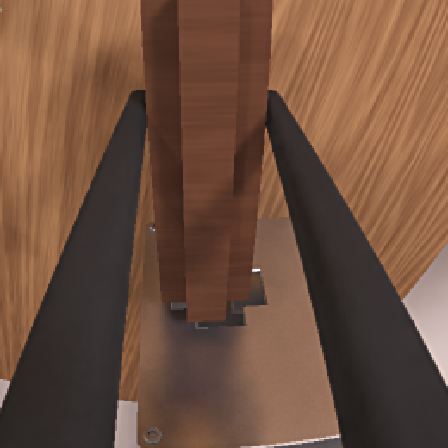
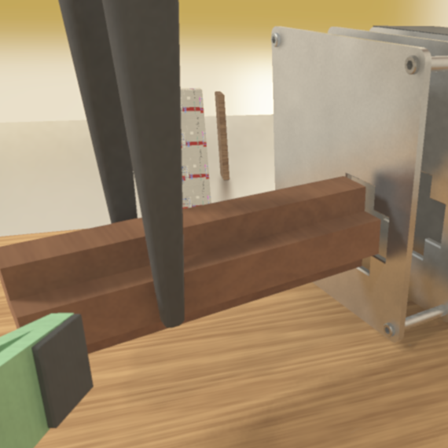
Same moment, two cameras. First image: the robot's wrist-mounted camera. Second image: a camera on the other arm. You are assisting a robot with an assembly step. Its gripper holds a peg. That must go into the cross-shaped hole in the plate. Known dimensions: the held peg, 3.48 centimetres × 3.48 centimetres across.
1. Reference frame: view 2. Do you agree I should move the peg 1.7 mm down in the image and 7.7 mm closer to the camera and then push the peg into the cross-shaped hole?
No. That move goes the wrong way. Shift the peg 1.7 mm down in the image and 7.7 mm farther from the camera. Then push it straight in.
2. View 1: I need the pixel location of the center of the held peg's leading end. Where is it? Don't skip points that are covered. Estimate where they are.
(204, 288)
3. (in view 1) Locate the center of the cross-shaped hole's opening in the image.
(217, 288)
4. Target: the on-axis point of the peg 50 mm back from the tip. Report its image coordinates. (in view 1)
(205, 195)
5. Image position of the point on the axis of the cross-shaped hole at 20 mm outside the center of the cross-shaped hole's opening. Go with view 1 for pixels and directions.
(219, 258)
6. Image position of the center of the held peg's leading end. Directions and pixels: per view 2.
(352, 221)
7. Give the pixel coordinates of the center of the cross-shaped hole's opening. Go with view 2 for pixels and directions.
(357, 224)
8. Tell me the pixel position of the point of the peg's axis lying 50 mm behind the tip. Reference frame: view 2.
(242, 250)
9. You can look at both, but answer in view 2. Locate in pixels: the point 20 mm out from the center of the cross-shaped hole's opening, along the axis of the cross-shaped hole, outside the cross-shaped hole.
(318, 234)
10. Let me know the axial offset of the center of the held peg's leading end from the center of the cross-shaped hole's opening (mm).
7.1 mm
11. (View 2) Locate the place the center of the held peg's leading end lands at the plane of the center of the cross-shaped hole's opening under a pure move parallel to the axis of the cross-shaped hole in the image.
(366, 218)
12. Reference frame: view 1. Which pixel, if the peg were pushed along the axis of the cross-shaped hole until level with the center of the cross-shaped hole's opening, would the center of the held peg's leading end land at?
(204, 298)
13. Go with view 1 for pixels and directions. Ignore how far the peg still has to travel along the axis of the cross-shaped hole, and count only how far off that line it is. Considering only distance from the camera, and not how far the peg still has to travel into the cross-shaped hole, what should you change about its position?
Move it farther from the camera
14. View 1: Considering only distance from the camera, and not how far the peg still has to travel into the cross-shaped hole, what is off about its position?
It is too close to the camera
